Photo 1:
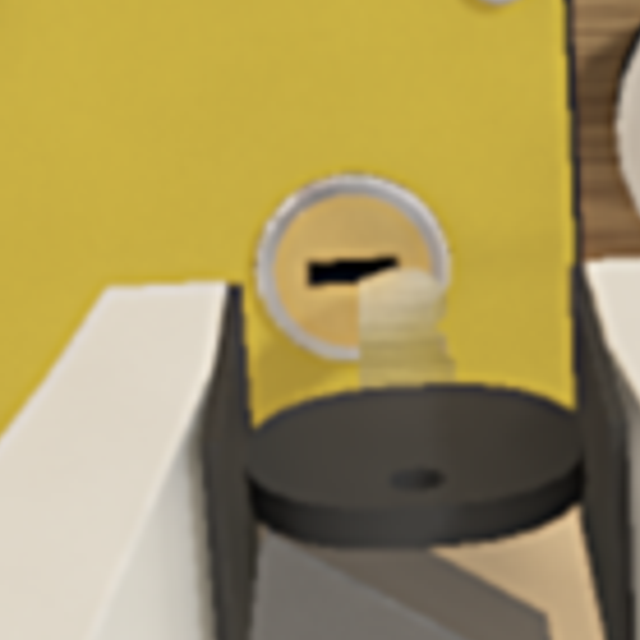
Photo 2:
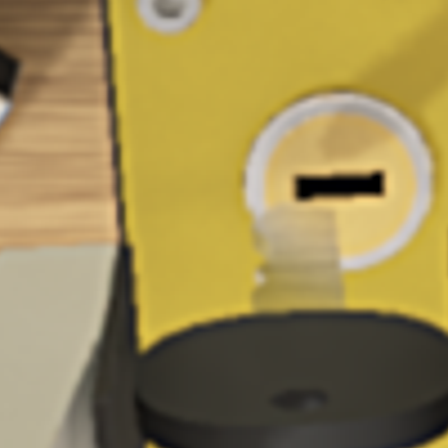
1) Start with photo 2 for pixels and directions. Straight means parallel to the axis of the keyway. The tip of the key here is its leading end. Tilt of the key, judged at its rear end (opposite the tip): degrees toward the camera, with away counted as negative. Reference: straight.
3°
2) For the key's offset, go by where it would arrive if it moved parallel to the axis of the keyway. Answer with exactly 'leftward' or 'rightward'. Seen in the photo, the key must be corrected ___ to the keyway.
rightward
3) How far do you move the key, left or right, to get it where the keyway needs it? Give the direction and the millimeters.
5 mm right
